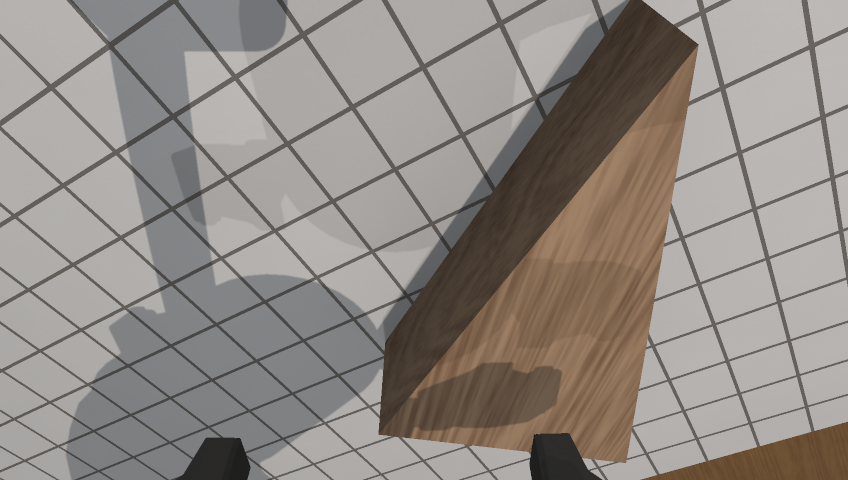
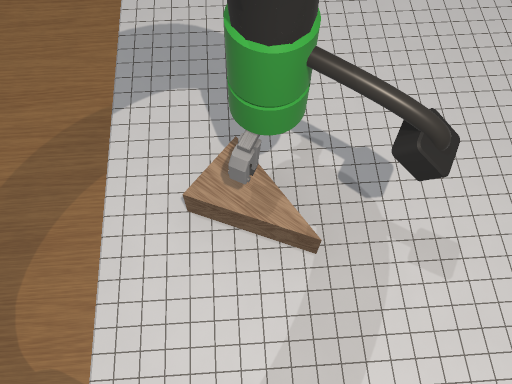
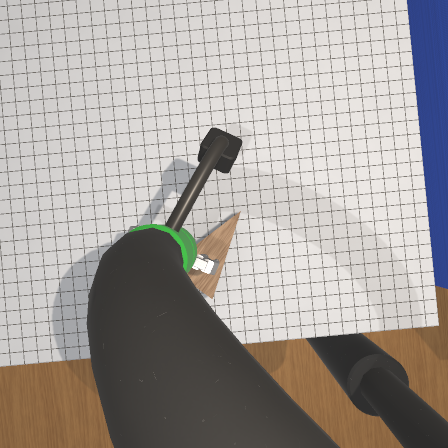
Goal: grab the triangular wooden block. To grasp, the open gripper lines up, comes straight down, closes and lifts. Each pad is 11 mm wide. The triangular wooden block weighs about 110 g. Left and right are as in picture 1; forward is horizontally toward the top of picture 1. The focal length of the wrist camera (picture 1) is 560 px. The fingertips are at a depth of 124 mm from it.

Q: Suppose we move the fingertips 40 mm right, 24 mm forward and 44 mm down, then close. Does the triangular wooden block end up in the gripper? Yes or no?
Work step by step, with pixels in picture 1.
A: Open fingertips: (424, 244) and (668, 240)
Their height above the table: 20 mm
Way in: clear.
The fingers overlap it by 17 mm from their tips.
Width at the pads: 39 mm
Once gripped, the pads press on it about 15° from head-on.
Weight: about 110 g
Center of mass: (537, 309), 25 mm horizontally from the middle of where it's gripped
The pads can hold that.
Answer: Yes

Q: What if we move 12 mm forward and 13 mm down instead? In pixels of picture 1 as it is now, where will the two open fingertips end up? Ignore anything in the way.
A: (251, 371) and (528, 367)
